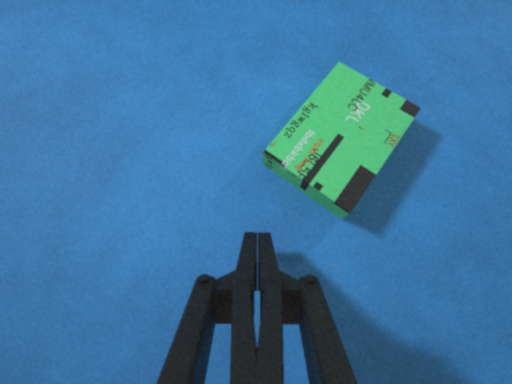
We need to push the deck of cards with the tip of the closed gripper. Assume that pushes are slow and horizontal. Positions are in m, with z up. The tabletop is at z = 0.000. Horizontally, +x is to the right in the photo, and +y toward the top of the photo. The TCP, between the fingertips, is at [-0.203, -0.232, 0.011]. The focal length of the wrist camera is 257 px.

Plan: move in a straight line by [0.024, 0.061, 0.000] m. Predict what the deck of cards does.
It slides, and turns clockwise by about 15° (seen from above).

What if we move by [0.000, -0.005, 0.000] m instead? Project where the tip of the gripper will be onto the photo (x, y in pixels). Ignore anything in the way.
[256, 253]

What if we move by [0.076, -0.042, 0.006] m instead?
[402, 326]

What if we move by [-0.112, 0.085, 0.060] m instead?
[20, 49]

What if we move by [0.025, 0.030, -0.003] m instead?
[296, 197]
